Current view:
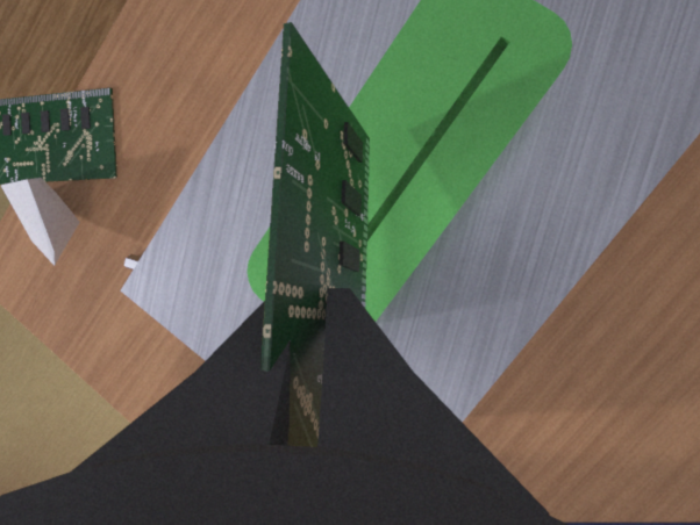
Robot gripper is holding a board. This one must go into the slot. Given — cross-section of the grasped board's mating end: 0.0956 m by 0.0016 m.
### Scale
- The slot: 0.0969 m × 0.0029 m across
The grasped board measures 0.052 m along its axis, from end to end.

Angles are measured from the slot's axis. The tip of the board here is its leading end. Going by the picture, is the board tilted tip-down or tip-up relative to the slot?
tip-down

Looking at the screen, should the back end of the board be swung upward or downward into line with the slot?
downward

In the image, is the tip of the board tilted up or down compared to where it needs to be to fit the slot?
down

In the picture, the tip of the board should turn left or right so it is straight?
left

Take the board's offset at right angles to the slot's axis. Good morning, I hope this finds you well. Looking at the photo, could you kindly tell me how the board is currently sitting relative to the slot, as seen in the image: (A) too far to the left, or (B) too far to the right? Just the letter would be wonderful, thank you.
A

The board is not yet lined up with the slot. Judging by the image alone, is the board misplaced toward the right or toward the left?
Toward the left

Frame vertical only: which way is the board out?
Toward the bottom

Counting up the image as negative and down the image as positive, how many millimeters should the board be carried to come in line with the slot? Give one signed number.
-33.5 mm

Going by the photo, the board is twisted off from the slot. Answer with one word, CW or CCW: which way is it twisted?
CCW

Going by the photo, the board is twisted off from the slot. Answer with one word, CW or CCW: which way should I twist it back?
CW

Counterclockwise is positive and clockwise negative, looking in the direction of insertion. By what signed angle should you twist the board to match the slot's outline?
-37°
